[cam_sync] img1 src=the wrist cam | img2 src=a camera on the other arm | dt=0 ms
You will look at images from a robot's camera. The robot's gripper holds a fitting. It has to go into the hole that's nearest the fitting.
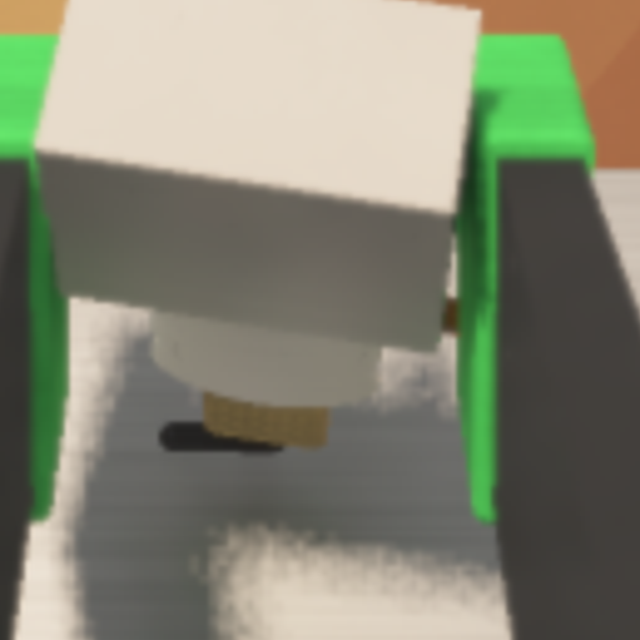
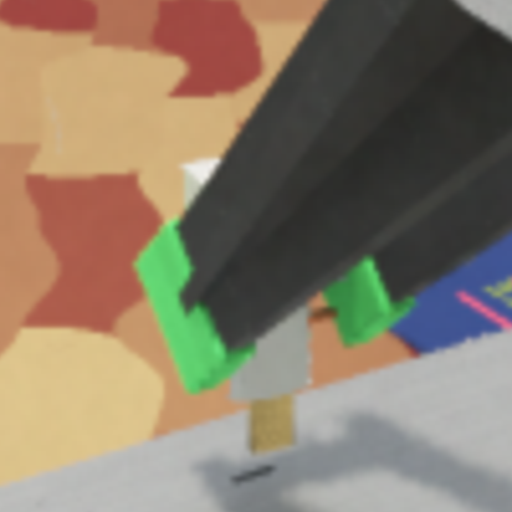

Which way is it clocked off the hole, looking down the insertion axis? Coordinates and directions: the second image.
Clockwise

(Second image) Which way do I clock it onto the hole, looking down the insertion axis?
Counterclockwise

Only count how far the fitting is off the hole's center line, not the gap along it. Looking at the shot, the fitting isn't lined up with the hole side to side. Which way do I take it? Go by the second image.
Left

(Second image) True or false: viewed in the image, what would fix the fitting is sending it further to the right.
False

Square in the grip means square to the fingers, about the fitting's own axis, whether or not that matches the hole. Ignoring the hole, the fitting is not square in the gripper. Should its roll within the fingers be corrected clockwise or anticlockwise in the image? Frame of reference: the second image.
Anticlockwise

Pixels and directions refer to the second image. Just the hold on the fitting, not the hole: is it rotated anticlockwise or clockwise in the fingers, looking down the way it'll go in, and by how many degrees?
Clockwise, 10°
